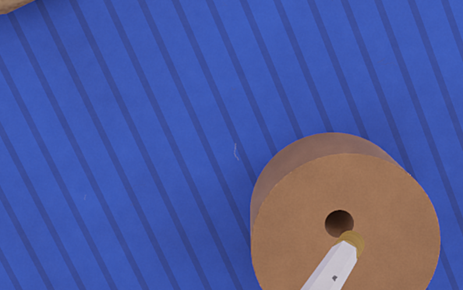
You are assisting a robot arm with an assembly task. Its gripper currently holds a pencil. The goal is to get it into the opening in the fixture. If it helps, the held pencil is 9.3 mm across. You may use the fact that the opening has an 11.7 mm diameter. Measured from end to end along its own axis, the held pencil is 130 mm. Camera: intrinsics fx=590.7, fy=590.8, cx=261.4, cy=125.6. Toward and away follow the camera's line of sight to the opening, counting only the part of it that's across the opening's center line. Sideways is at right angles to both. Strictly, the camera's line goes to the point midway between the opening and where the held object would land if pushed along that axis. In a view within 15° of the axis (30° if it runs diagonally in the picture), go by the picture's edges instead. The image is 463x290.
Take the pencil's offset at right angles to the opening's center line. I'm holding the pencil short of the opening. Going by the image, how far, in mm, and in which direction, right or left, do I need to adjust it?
1.4 mm, left
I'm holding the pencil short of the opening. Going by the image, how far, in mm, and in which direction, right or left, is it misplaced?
1.4 mm, right
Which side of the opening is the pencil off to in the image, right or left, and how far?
Right, 1.4 mm
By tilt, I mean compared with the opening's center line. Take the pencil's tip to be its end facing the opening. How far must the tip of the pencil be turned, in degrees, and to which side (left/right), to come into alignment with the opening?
18 degrees, left
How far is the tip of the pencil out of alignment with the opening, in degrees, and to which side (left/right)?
18 degrees, right
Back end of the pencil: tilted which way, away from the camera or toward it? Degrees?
Toward the camera, 12°
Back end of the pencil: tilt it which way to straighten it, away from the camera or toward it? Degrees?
Away from the camera, 12°
